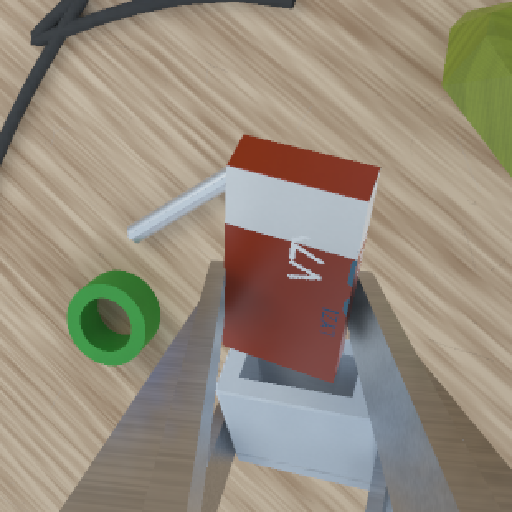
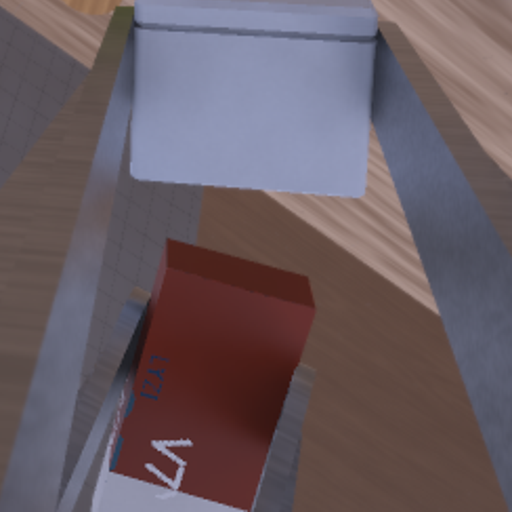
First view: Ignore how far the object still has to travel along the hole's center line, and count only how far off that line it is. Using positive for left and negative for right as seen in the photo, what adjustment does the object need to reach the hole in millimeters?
-2 mm
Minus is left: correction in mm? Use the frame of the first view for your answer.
2 mm
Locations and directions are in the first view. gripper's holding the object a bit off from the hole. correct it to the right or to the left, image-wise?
to the right
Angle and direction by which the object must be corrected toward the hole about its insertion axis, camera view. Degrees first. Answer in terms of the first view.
2.6° counterclockwise
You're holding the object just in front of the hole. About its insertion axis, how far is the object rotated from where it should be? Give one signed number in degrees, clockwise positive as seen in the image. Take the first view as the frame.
+2.6°
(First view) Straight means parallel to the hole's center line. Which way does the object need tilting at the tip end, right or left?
Right
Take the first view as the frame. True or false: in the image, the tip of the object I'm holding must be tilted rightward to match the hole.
True
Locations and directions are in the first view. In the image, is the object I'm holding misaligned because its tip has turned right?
No
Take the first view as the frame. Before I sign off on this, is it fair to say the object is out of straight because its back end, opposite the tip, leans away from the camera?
No
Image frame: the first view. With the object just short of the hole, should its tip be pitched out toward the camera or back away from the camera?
Out toward the camera
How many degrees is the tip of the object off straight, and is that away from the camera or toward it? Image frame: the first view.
5.9°, away from the camera
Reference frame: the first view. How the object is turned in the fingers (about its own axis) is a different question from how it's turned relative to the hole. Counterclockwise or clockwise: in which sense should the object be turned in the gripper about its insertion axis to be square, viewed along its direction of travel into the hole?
Counterclockwise
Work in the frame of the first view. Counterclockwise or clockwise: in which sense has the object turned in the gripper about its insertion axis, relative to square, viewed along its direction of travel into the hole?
Clockwise
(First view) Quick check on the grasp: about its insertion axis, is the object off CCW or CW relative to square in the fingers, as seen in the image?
CW
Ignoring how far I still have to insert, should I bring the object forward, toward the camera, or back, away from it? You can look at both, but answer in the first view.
I should bring it back.
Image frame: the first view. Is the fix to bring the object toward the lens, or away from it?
Away from the lens, 5 mm.
